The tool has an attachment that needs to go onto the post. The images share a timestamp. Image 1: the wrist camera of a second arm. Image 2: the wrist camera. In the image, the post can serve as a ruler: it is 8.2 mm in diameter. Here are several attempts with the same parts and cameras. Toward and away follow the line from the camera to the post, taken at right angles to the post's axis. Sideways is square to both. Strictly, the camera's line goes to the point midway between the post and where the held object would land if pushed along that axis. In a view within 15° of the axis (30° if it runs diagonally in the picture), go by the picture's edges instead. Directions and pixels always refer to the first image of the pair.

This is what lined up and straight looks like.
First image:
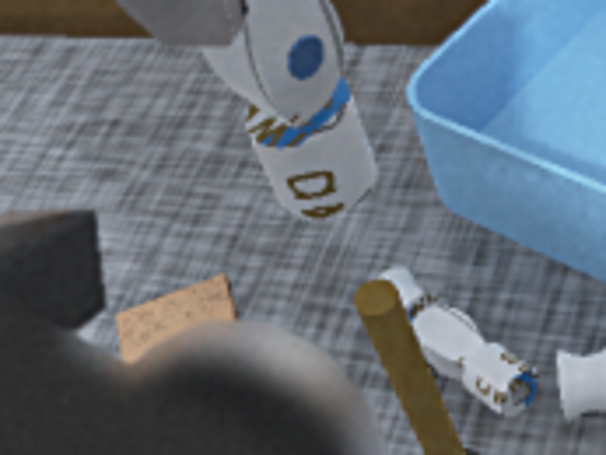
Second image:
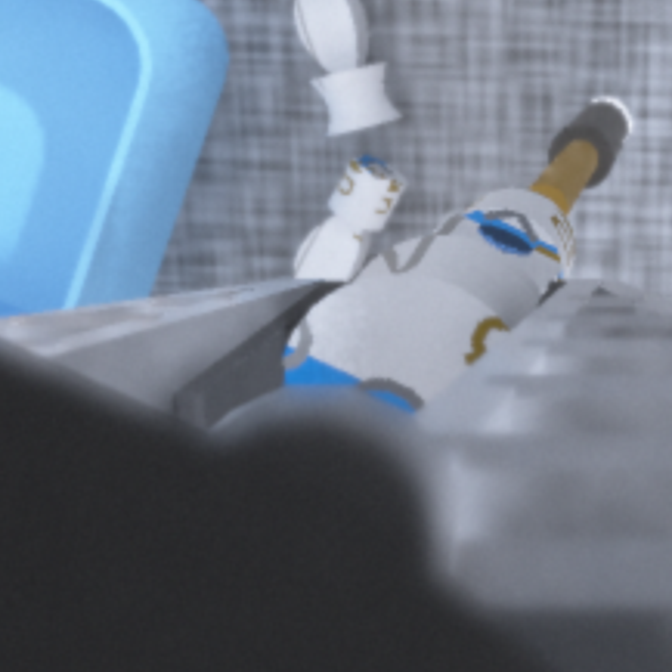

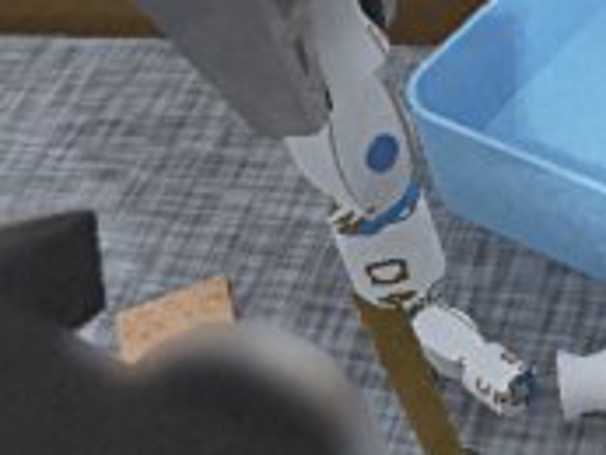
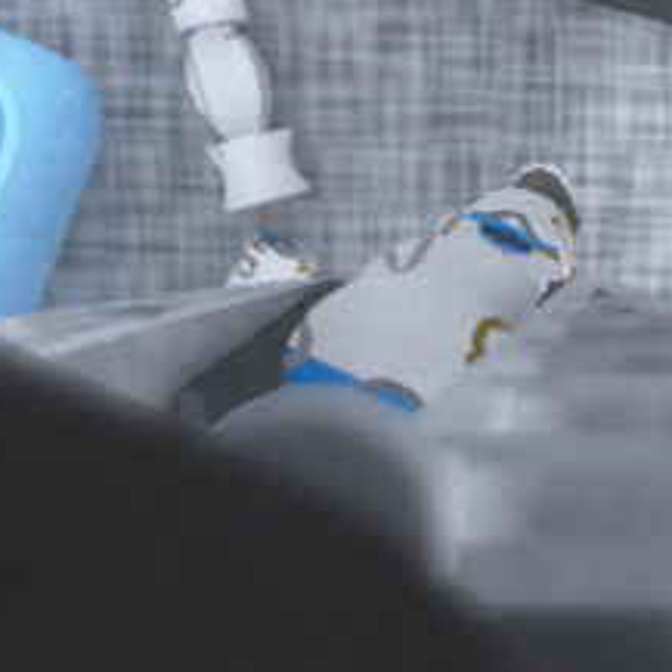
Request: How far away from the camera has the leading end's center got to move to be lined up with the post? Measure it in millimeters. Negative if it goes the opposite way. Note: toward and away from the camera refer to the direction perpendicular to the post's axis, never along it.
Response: -1.3

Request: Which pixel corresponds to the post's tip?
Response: x=375, y=296

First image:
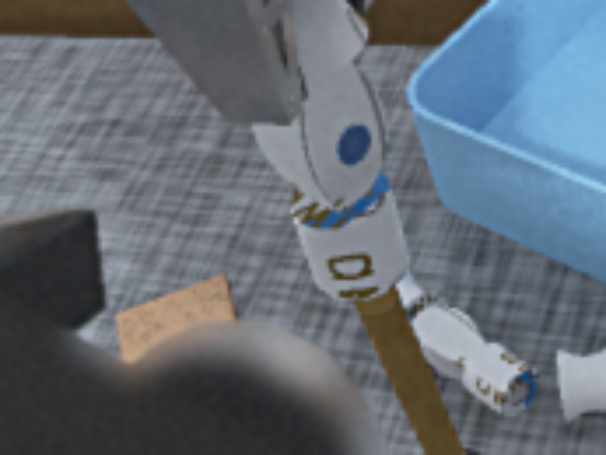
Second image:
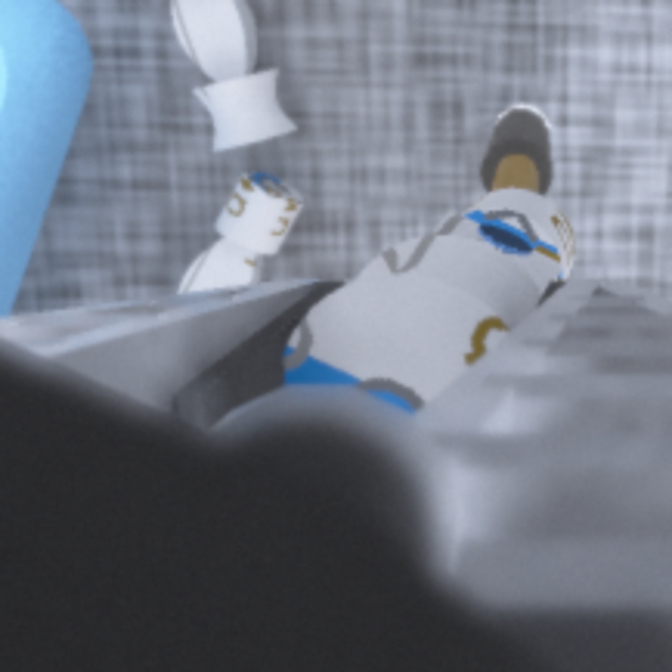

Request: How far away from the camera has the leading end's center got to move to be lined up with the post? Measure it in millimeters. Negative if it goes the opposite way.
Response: 1.5

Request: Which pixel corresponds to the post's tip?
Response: x=375, y=296

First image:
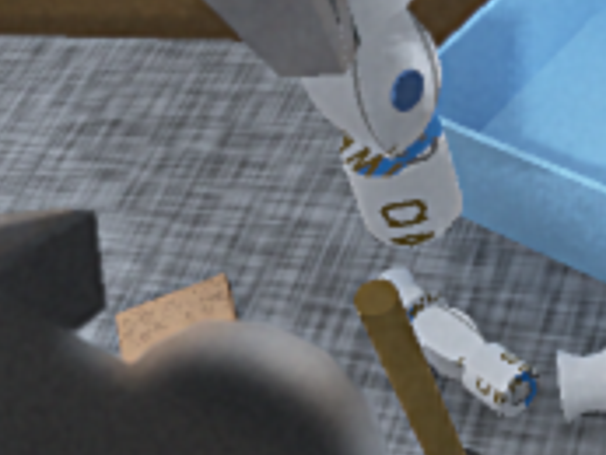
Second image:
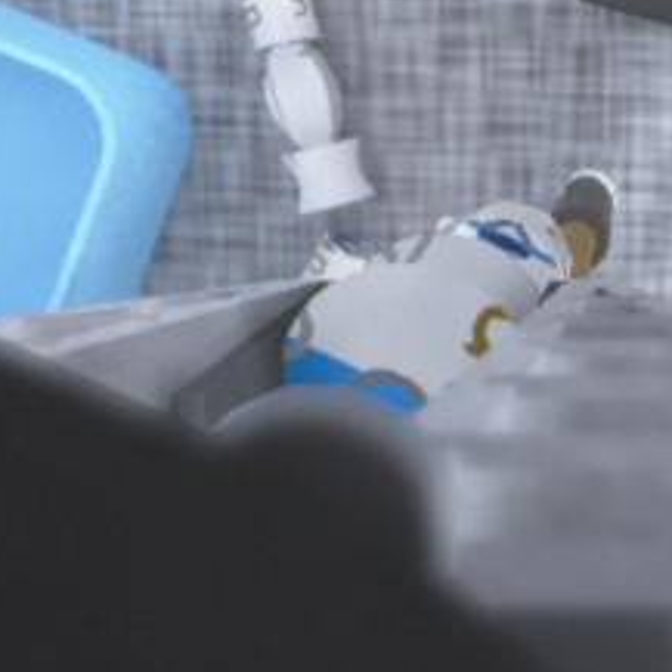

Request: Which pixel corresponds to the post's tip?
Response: x=375, y=296
